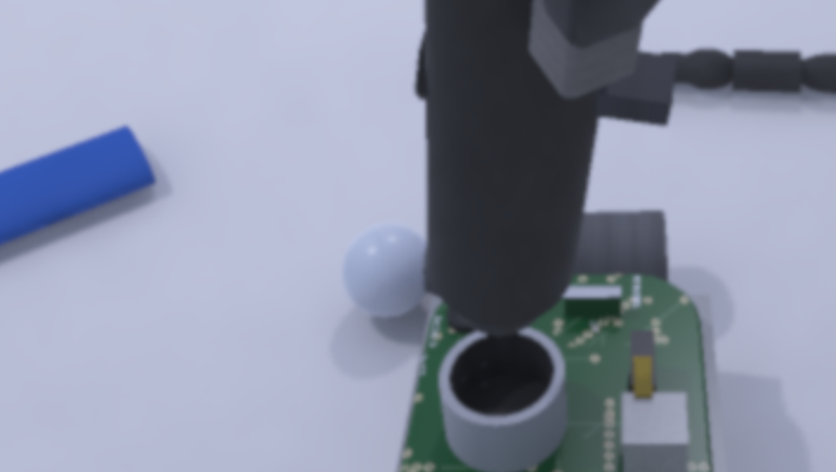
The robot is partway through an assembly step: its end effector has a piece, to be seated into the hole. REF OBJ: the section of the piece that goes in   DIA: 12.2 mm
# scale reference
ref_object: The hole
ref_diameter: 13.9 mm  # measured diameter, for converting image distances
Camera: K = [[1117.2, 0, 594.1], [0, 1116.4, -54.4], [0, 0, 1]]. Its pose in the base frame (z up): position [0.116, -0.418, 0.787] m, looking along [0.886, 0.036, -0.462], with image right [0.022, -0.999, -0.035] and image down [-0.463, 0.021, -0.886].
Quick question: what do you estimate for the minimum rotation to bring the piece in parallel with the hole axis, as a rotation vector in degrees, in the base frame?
[-8, 16, 0]

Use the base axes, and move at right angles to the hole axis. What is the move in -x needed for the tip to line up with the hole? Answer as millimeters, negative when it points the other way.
-1.3

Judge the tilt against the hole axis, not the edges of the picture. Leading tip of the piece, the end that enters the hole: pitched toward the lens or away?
Away

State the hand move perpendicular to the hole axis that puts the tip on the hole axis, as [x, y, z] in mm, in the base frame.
[1.3, 0.9, 0.0]

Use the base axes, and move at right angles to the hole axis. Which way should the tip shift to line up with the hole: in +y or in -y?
+y

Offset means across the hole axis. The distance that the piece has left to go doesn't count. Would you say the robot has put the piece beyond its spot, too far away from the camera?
No

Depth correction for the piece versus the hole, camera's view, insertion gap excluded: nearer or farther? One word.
farther

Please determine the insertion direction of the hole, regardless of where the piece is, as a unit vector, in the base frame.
[0.00, 0.00, -1.00]

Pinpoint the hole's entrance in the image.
(501, 372)

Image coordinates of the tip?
(499, 291)

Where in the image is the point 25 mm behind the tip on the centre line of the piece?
(508, 174)

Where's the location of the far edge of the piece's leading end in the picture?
(496, 250)

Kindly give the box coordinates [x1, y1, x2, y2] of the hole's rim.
[448, 332, 554, 416]

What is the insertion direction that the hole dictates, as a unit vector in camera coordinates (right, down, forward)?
[0.03, 0.89, 0.46]

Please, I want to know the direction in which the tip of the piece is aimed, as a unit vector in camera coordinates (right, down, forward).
[-0.10, 0.72, 0.69]

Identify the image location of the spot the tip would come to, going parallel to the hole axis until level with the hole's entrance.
(507, 380)

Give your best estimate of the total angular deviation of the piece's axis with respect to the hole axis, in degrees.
17.7
